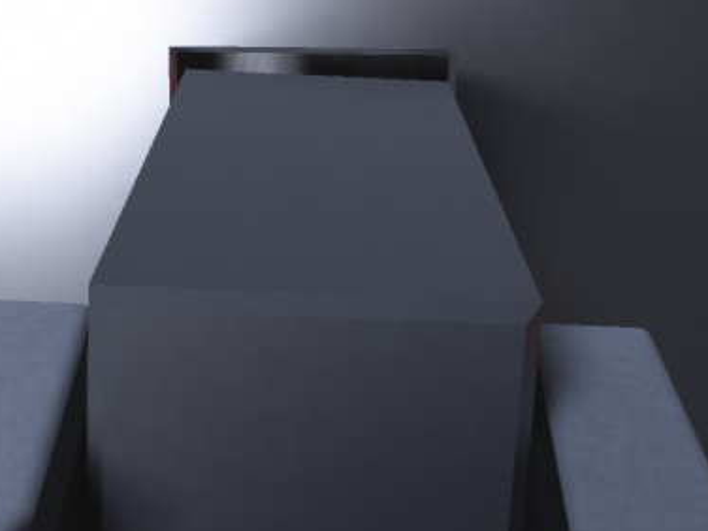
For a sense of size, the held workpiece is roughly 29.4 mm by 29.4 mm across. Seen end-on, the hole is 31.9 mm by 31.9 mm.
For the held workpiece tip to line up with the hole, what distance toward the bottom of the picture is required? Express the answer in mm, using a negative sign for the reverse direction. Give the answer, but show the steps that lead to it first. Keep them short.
Tip at (311, 198), hole at (312, 187)
Gap along the axis ≈ 5.6 mm
Pushed straight in, it lands at (312, 187)
Its miss has a component of 0.0 px toward the top of the picture
Scale that way ≈ 8.19 px/mm
Offset = 0.0 / 8.19 = 0.0 mm
=> 0.0
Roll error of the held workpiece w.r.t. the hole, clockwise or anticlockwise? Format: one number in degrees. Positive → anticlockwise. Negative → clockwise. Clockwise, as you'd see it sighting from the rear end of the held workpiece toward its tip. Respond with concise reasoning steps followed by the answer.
Across its tip, its midline runs from (193, 193) to (428, 203)
Matched to the hole, that would run from (193, 198) to (428, 199)
So it's rolled about 2° clockwise
=> -2
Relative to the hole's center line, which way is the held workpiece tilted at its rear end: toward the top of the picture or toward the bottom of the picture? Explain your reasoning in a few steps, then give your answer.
Tip at (311, 198)
50 mm back along its center line: (309, 360)
If it were straight, that would be at (304, 337)
The difference has a component of 24.0 px toward the bottom of the picture
At about 11.45 px/mm, that's 24.0 / 11.45 = 2.1 mm
Its rear end leans asin(2.1 / 50) = 2° that way, so its tip points toward the top of the picture
=> Down
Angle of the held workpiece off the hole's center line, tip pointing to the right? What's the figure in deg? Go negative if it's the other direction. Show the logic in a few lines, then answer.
Tip at (311, 198)
50 mm back along its center line: (309, 360)
If it were straight, that would be at (304, 337)
The difference has a component of 5.1 px to the right
At about 12.06 px/mm, that's 5.1 / 12.06 = 0.4 mm
Its rear end leans asin(0.4 / 50) = 0° that way
=> 0
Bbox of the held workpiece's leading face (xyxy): [190, 77, 436, 313]
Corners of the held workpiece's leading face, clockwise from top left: (196, 77), (436, 89), (421, 313), (190, 304)
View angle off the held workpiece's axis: 16°
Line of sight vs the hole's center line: 13°
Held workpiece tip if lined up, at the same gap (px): (311, 198)
